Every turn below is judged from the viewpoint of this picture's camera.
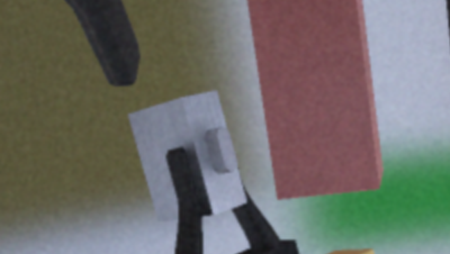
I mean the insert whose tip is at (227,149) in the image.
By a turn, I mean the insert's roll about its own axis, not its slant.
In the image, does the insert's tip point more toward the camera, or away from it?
Toward

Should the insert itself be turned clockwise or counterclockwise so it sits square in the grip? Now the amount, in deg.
0°
